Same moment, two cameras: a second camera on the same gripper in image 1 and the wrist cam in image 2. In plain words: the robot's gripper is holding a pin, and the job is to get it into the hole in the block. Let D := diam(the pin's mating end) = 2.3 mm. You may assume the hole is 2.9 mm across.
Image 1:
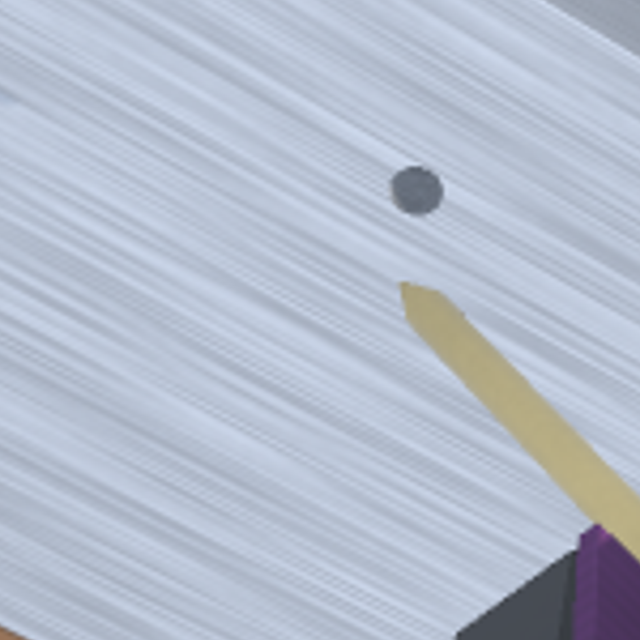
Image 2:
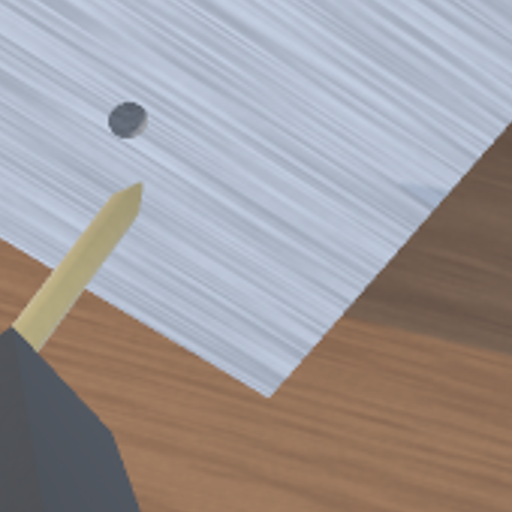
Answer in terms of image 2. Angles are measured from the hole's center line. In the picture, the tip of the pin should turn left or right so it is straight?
left
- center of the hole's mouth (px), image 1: (416, 191)
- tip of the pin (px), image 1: (402, 284)
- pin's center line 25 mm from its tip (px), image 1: (603, 497)
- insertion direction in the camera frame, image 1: [0.00, -0.58, 0.81]
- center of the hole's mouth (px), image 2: (128, 120)
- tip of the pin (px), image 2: (141, 183)
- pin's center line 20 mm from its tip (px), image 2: (31, 330)
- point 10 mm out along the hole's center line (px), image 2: (140, 182)
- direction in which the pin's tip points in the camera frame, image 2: [0.43, -0.58, 0.69]
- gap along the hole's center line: 10.2 mm
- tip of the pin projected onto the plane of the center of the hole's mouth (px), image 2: (128, 121)
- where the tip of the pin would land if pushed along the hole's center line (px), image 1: (415, 190)
